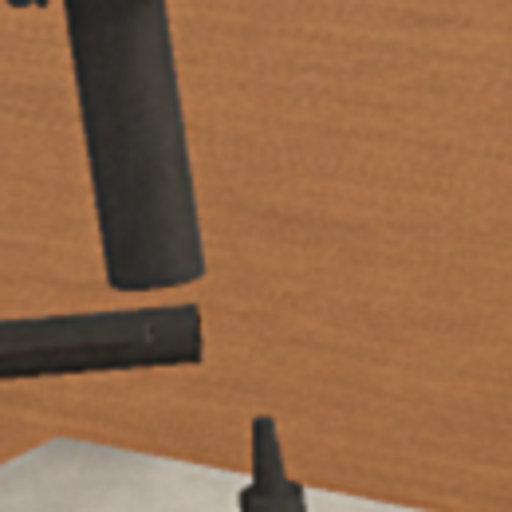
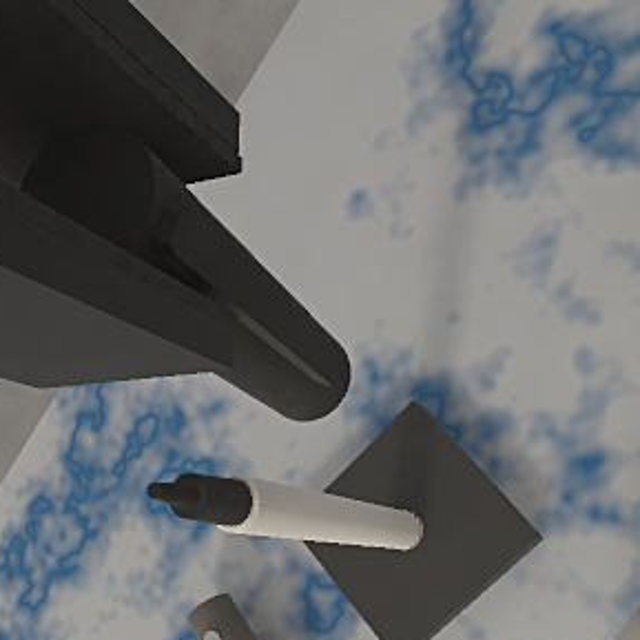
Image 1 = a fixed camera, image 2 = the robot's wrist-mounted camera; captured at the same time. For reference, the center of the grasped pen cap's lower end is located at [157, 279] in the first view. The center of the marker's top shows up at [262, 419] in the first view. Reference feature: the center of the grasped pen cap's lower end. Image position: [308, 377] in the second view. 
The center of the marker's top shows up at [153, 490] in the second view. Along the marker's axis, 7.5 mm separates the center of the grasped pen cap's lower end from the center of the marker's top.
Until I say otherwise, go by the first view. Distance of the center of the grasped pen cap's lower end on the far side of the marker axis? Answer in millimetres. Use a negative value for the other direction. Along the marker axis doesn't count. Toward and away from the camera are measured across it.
31.1
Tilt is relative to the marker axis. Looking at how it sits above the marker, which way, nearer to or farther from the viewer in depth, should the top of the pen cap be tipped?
Toward the viewer
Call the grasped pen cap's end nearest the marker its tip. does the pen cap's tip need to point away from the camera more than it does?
yes
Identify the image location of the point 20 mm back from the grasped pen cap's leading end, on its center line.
[131, 111]
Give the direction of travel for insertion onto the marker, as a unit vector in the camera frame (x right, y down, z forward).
[0.07, 0.87, 0.49]
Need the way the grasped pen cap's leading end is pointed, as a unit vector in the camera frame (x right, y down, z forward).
[0.12, 0.91, 0.39]
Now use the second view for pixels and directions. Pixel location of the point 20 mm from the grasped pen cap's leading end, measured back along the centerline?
[241, 324]
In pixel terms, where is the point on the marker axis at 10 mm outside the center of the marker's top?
[108, 483]
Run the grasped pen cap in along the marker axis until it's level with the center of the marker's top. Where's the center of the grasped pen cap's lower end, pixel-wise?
[332, 390]
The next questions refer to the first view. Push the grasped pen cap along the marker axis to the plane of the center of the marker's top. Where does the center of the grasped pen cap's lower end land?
[164, 339]
